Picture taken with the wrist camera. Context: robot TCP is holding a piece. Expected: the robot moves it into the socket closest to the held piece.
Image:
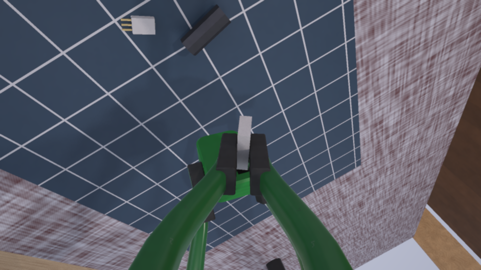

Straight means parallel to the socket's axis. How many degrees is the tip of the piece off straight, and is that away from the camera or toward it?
7°, away from the camera
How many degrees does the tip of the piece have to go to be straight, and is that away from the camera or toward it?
7°, toward the camera
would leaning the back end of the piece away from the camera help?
yes
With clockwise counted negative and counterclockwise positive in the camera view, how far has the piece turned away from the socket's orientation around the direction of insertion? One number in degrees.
-24°
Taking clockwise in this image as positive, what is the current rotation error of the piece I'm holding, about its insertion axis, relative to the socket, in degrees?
+24°
